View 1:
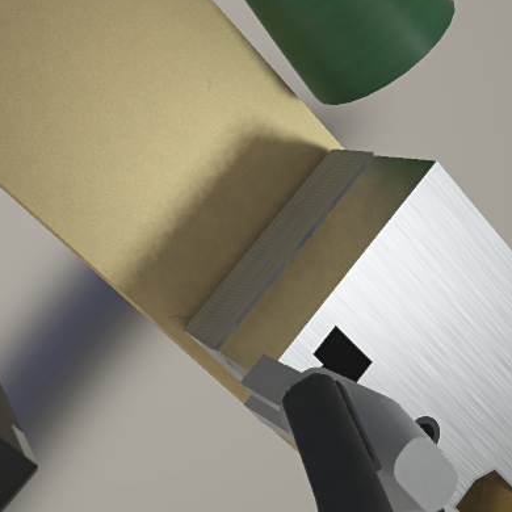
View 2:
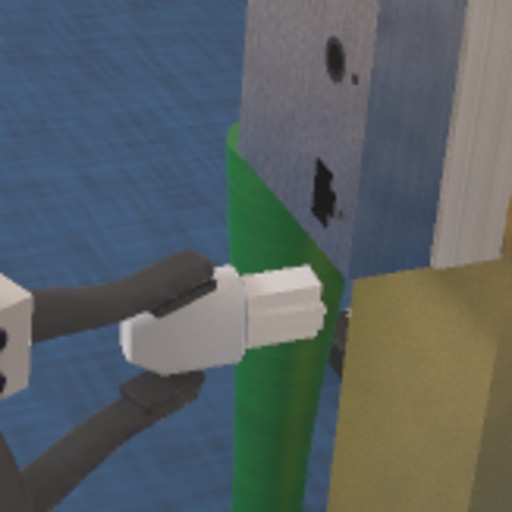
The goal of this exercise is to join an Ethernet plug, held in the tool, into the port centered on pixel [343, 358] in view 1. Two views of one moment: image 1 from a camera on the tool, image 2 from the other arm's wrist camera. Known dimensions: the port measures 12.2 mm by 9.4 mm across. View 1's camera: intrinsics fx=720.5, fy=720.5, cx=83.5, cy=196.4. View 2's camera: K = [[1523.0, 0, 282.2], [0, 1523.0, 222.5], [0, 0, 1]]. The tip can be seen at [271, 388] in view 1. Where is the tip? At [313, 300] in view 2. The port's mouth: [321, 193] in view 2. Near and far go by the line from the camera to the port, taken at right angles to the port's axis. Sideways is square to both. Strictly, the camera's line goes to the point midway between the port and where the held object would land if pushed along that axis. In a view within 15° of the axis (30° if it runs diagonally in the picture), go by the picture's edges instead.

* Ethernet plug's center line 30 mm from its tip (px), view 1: [393, 456]
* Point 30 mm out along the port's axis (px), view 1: [468, 421]
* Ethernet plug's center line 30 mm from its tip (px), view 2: [157, 326]
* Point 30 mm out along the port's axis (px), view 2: [173, 214]
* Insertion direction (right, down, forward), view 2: [0.91, -0.14, 0.38]
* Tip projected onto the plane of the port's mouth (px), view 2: [347, 294]
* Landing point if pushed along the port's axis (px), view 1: [250, 374]

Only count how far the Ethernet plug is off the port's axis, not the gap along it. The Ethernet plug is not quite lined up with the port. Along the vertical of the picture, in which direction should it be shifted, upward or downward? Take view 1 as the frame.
Upward

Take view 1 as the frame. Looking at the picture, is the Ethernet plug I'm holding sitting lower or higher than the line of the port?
lower

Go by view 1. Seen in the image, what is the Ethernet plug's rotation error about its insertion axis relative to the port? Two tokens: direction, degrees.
clockwise 2.7

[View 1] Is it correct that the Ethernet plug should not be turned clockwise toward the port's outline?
Yes

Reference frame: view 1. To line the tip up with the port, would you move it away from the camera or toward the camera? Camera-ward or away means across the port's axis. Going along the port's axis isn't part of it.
Away

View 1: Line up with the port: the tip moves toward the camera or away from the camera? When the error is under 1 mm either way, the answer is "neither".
Away

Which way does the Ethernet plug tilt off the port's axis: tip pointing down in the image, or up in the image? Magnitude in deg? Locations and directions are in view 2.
0.0°

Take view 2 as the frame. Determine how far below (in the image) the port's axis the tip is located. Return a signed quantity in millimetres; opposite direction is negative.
20
